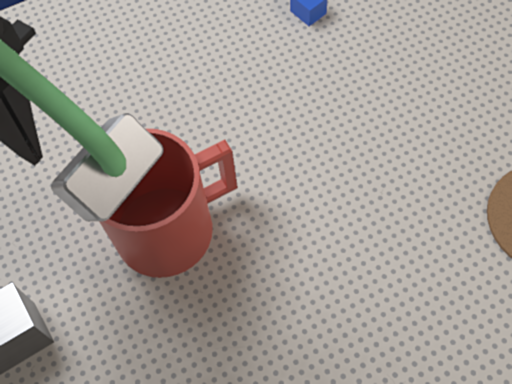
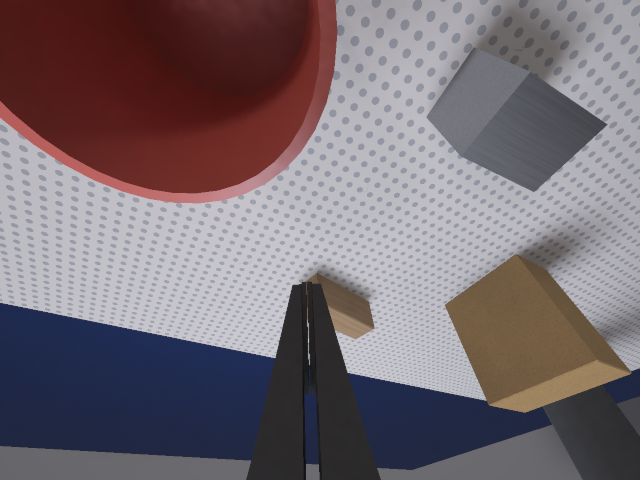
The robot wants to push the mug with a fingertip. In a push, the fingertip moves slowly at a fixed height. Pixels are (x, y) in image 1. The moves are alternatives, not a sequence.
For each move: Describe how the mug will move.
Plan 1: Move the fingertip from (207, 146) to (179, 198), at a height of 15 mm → It slides along with almost no turn.
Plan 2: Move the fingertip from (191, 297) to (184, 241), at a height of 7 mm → It slides, and turns counterclockwise by about 25° (seen from above).
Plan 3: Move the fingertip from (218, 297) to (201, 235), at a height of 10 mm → It slides, and turns counterclockwise by about 20° (seen from above).
